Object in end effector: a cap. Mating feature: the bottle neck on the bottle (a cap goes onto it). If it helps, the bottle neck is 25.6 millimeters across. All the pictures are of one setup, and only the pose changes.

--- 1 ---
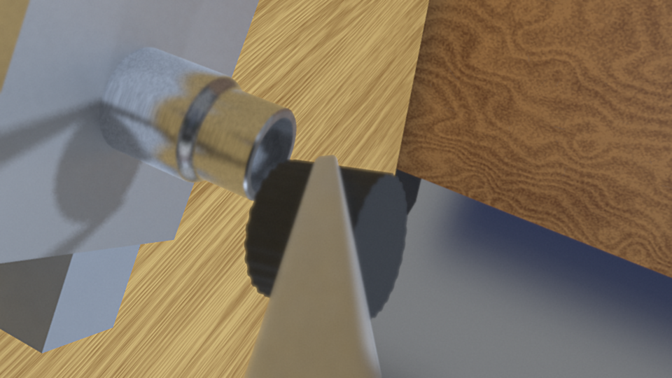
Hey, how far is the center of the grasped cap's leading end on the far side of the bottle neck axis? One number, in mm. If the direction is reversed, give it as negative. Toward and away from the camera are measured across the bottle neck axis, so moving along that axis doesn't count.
-13.9

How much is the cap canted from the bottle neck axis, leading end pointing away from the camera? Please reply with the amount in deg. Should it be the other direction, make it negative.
10

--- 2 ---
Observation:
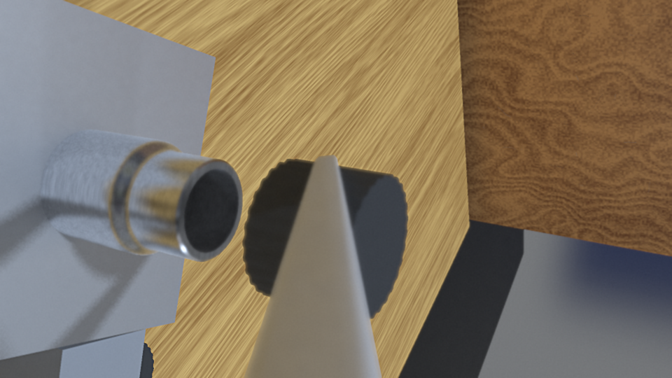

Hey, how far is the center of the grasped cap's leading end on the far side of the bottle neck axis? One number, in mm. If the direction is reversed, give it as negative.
-0.2

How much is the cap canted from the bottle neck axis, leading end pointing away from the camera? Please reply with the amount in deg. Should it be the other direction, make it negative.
0

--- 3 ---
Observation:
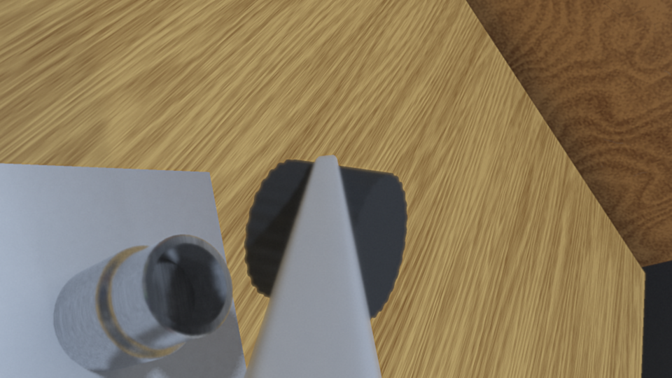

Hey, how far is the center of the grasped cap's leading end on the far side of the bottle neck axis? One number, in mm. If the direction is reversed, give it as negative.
10.7

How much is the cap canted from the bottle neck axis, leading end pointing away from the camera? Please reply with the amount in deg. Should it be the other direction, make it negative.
-12

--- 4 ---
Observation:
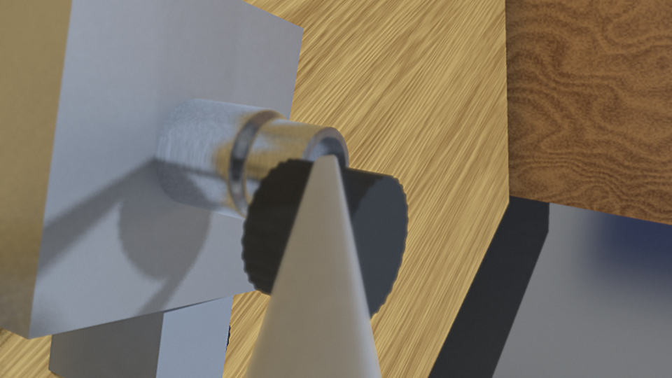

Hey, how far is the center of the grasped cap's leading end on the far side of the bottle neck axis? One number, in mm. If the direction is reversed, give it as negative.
-14.2

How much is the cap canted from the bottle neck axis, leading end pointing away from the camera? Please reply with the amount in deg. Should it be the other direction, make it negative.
0

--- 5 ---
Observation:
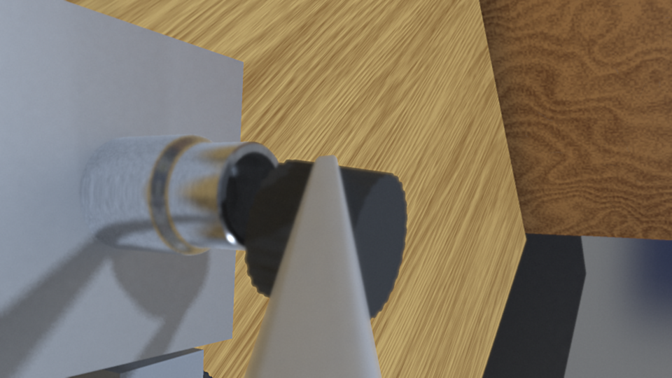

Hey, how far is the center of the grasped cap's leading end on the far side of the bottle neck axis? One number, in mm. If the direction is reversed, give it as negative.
1.9

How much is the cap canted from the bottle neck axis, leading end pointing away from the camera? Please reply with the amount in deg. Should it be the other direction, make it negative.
-6

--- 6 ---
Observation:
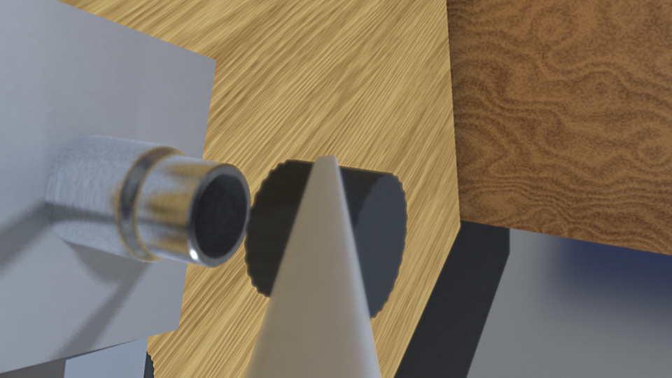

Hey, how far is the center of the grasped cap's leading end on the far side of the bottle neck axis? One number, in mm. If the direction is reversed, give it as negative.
0.0

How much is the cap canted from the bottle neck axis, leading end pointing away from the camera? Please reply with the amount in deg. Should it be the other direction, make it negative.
0

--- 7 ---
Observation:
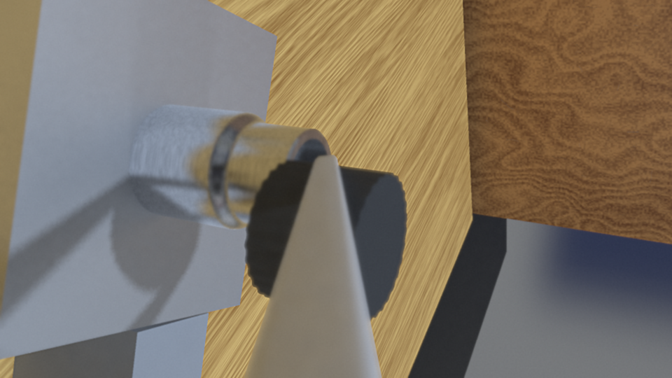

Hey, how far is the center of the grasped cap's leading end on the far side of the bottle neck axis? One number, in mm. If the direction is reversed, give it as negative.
-8.9

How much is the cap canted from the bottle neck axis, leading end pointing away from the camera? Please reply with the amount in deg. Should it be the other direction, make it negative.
0

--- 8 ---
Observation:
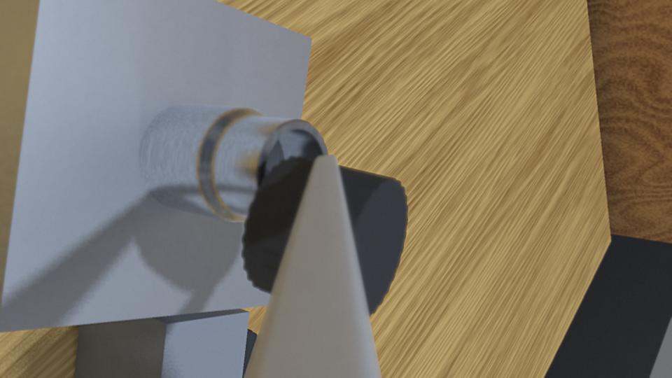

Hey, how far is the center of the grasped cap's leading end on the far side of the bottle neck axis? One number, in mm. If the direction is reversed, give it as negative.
-5.6

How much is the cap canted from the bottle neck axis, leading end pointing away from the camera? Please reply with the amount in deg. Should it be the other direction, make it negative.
-13
